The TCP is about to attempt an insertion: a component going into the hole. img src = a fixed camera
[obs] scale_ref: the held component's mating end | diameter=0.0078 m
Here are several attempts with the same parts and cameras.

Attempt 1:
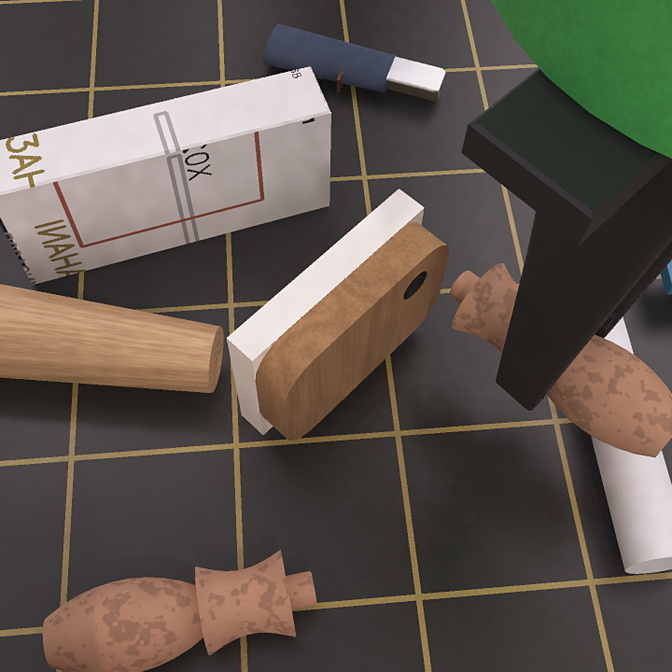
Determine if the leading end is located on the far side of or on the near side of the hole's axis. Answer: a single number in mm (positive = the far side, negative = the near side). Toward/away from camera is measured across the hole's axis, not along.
3

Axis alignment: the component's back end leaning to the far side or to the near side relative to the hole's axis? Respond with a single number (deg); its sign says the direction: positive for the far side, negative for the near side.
-2

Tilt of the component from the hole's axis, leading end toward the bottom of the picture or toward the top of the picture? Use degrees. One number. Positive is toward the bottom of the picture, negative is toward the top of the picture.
1

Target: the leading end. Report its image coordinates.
(459, 282)

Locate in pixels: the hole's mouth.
(415, 285)

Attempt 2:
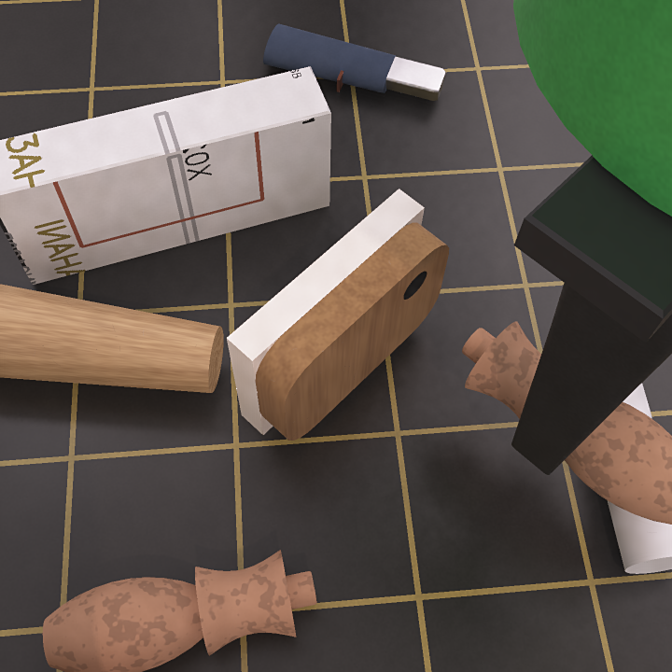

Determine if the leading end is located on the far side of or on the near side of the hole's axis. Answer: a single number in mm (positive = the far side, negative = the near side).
0

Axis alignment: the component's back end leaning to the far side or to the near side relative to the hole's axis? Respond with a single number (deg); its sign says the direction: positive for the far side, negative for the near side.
0

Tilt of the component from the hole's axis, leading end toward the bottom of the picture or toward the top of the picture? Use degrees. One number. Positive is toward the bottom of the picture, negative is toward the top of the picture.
1

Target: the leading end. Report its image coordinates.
(471, 340)

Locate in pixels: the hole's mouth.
(415, 285)

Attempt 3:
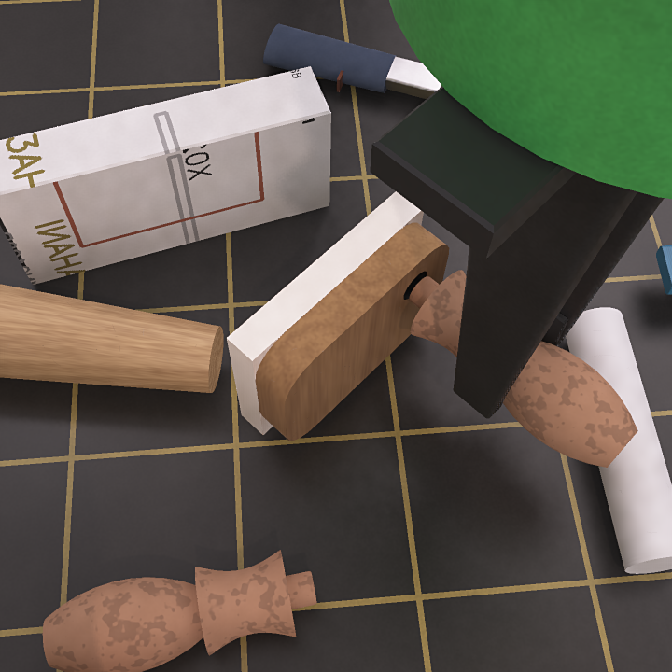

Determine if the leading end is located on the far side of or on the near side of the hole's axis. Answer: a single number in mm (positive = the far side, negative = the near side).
0

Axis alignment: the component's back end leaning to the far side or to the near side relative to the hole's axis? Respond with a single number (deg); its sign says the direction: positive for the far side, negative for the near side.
0

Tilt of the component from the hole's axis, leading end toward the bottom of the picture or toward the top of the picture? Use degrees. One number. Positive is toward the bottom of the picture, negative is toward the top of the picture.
0

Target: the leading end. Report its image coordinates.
(418, 288)

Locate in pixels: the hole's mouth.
(415, 285)

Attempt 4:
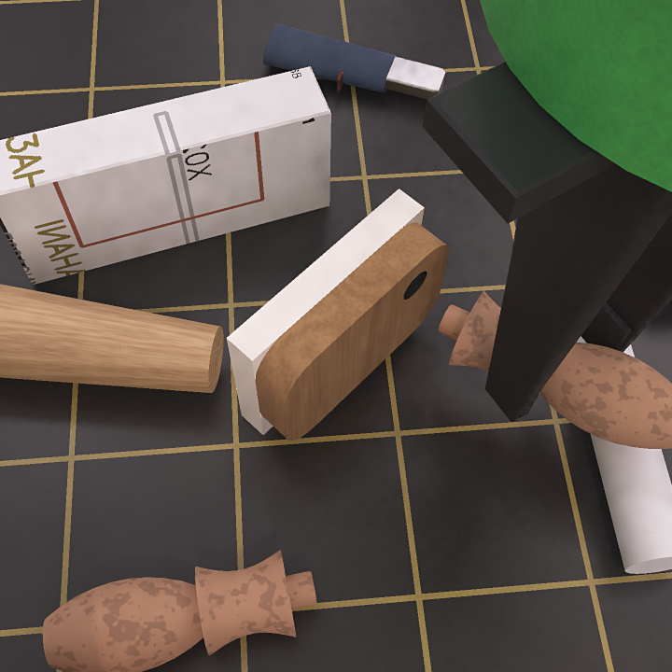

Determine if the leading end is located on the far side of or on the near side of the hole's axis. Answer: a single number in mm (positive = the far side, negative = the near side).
4

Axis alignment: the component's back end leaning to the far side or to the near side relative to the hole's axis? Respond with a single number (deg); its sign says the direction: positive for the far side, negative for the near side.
7

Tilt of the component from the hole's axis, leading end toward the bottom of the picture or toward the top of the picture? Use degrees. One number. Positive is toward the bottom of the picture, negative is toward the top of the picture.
14

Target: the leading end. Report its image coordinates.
(444, 317)

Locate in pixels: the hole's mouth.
(415, 285)

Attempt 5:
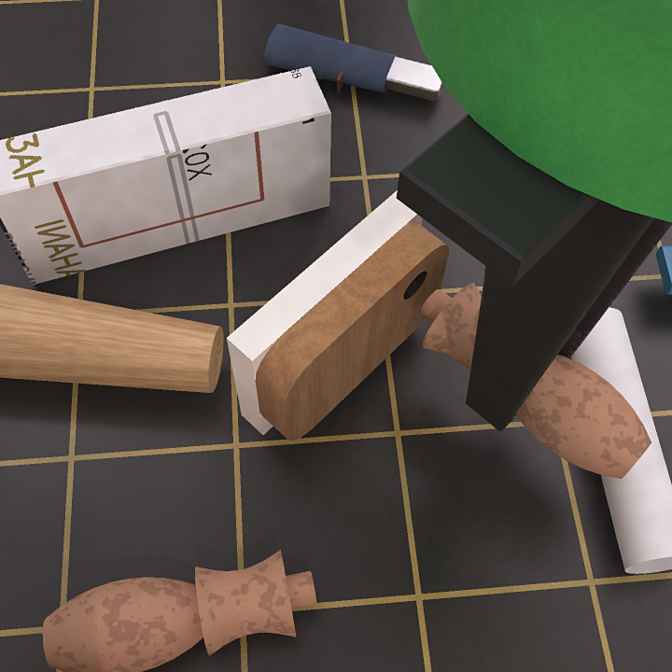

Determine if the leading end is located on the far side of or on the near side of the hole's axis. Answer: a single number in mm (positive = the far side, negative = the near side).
2

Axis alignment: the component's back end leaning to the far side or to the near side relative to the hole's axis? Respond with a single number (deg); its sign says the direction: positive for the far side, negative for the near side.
1

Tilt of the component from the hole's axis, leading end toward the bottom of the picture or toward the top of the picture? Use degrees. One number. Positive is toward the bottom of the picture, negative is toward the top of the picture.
1

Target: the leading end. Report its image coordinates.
(430, 301)

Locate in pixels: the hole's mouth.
(415, 285)

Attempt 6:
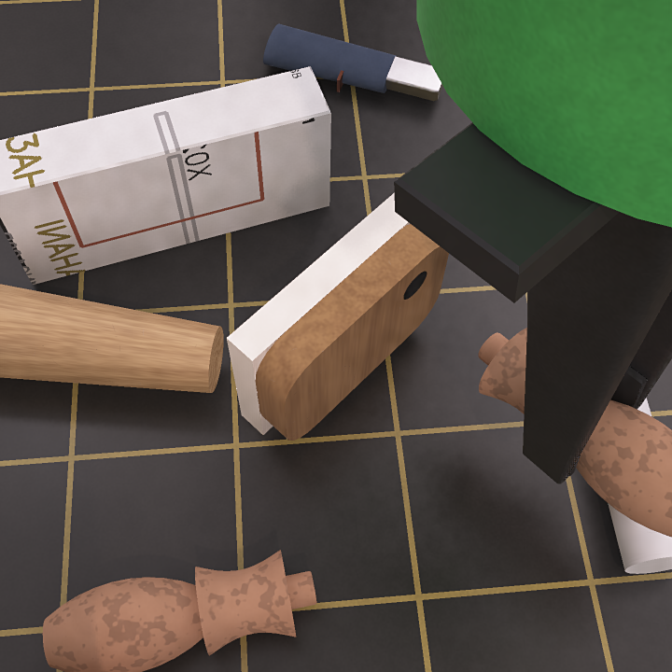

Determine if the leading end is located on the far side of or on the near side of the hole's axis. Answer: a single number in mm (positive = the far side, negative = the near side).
-2

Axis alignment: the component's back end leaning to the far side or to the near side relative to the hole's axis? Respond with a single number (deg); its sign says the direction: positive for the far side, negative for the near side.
-8

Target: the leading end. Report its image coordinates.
(488, 345)

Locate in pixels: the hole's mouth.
(415, 285)

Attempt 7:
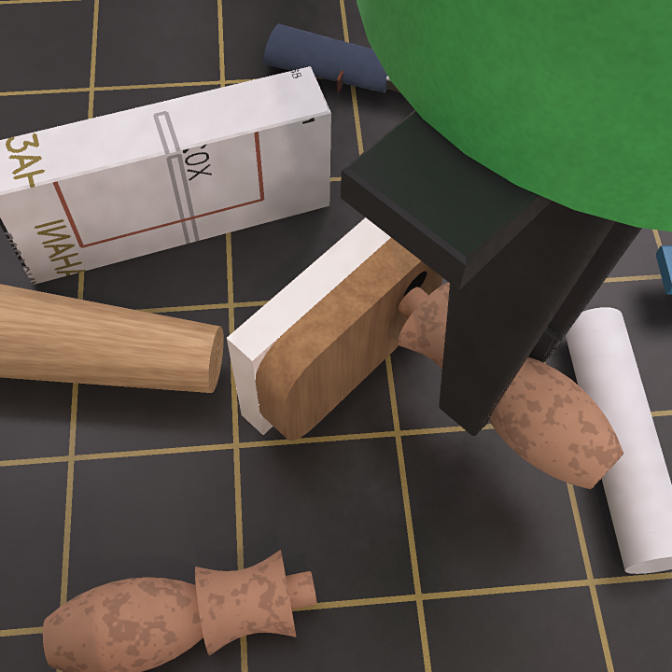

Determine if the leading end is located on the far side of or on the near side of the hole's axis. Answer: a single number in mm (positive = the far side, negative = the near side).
-3

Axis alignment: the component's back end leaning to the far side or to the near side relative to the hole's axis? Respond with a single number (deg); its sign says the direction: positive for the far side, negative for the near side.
-1

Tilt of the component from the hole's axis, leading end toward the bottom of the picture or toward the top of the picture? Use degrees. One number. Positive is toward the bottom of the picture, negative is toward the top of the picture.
-2

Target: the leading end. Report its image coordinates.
(408, 298)

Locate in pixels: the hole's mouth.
(415, 285)

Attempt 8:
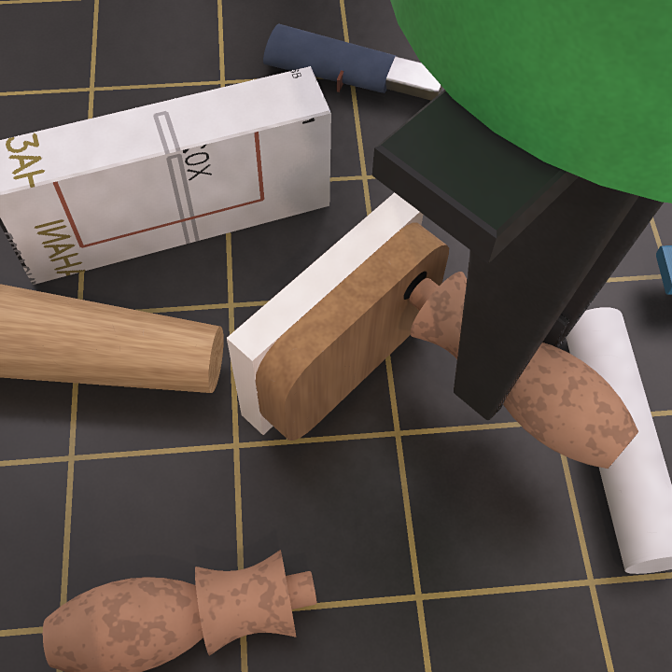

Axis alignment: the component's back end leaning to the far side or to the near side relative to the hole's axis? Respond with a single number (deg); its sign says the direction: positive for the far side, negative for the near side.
0

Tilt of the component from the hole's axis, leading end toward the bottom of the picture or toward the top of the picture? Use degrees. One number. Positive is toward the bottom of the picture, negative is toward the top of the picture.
0

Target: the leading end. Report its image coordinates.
(418, 290)

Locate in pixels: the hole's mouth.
(415, 285)
